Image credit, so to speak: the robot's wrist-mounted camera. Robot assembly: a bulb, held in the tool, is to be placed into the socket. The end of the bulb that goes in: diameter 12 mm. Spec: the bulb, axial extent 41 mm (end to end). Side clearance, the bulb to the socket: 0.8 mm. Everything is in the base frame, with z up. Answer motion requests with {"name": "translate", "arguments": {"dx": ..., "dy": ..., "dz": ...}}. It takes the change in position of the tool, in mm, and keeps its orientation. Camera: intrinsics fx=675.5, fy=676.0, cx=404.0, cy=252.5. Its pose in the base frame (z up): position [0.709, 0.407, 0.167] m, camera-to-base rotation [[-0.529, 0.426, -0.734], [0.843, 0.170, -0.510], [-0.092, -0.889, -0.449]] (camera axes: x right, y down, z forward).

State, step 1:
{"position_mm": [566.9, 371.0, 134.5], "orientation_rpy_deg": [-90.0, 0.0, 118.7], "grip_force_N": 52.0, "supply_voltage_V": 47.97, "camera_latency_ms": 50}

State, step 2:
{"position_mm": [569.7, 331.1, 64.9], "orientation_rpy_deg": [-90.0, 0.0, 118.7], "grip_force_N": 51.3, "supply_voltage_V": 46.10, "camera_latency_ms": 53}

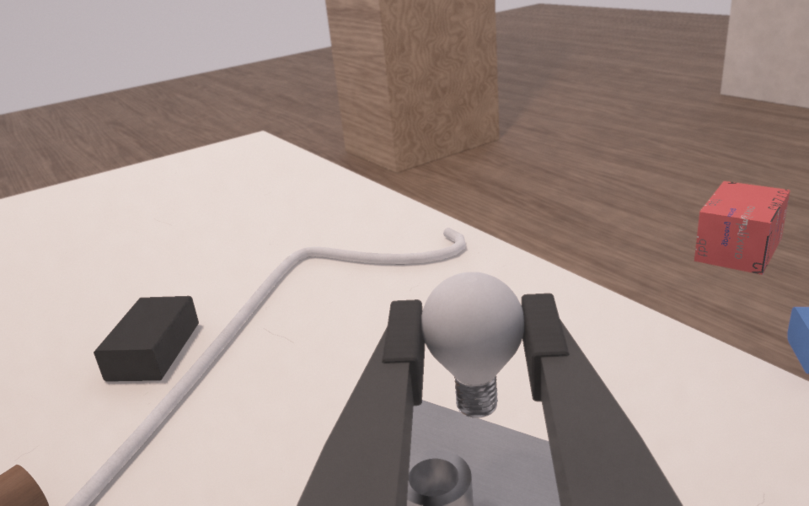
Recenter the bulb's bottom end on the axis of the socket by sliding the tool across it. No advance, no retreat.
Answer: {"name": "translate", "arguments": {"dx": 22.0, "dy": -2.4, "dz": 0.0}}
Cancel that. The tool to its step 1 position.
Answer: {"name": "translate", "arguments": {"dx": -2.8, "dy": 39.9, "dz": 69.6}}
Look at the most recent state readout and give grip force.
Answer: 51.3 N
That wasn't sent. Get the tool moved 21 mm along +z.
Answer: {"name": "translate", "arguments": {"dx": 0.0, "dy": 0.0, "dz": 21.0}}
